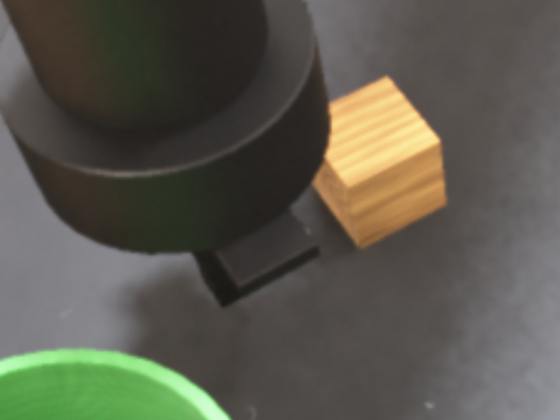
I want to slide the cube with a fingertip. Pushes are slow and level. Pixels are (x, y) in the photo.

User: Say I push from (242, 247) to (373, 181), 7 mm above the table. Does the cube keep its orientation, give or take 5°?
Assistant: Yes
